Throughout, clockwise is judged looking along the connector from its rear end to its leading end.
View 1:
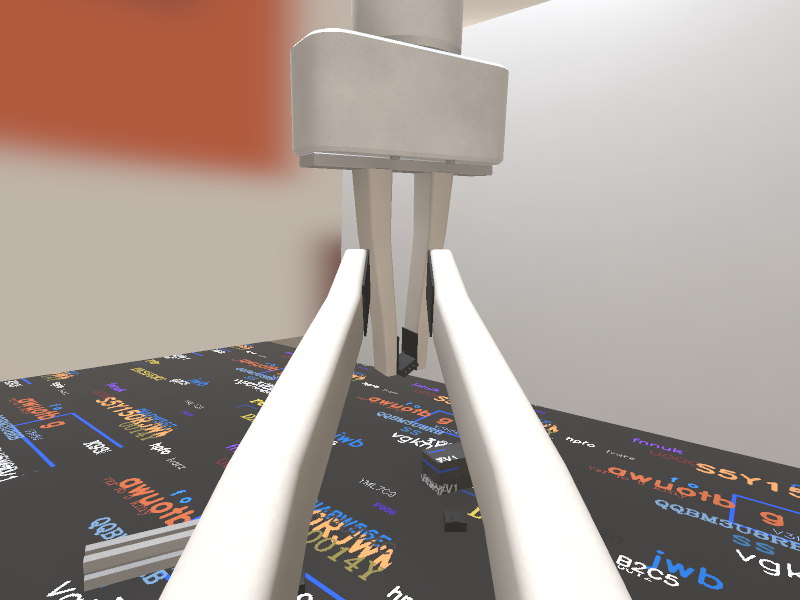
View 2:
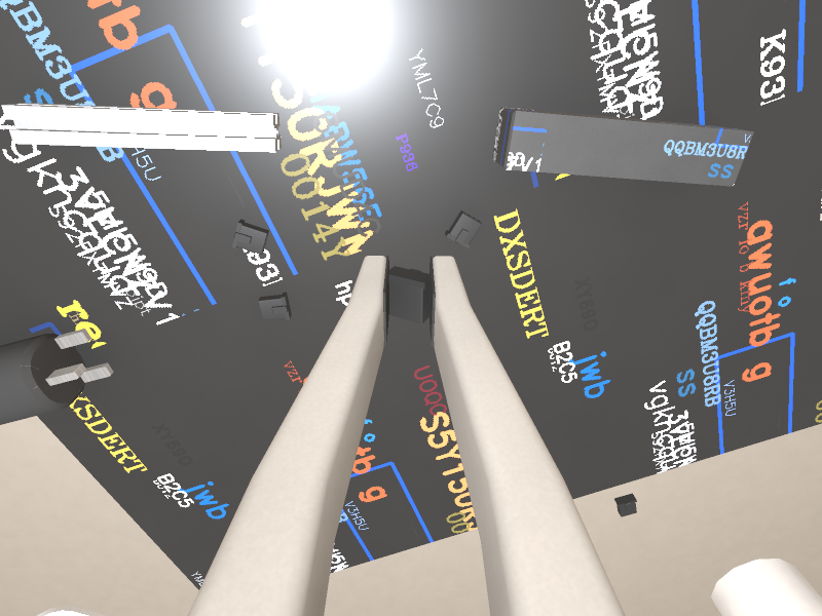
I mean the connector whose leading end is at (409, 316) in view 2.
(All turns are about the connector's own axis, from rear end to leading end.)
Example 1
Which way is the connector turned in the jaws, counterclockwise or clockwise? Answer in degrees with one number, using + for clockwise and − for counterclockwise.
+29
